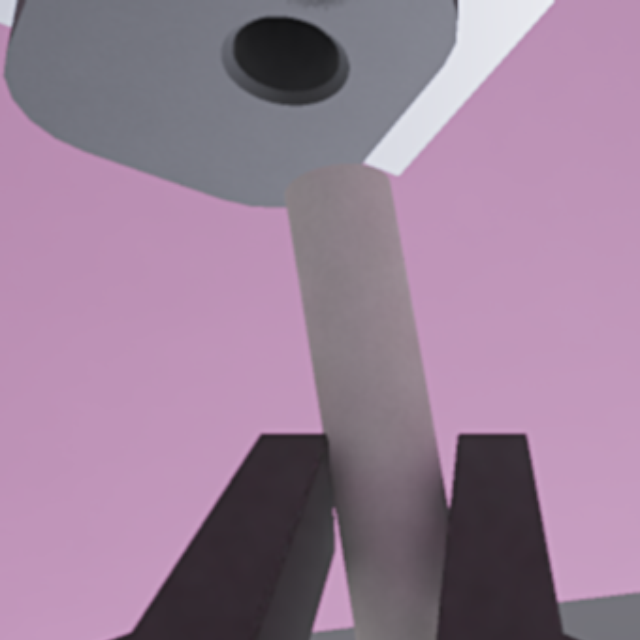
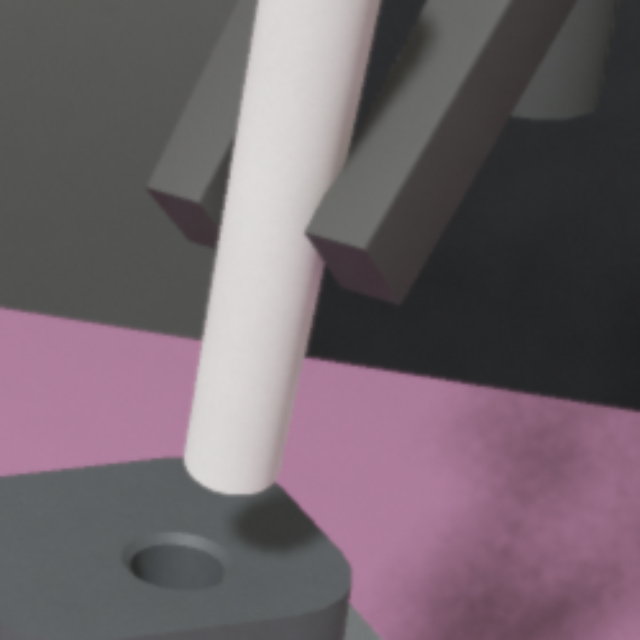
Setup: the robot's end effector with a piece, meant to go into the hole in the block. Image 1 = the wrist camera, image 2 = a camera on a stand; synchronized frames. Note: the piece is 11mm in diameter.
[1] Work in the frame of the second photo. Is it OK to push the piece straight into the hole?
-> No. Swing the piece's back end 3.3 degrees left and 14.8 degrees farther from the camera, pivoting on its tip. Shift the piece 5.3 mm left and 3.8 mm farther from the camera. Then push it straight in.
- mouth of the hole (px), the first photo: [285, 62]
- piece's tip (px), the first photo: [337, 190]
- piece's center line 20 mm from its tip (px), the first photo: [368, 371]
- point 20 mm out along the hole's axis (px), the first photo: [272, 215]
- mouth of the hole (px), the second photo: [177, 560]
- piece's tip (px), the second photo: [232, 461]
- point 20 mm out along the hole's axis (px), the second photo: [190, 416]
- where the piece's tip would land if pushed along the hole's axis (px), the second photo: [219, 581]
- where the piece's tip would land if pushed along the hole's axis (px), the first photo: [346, 65]
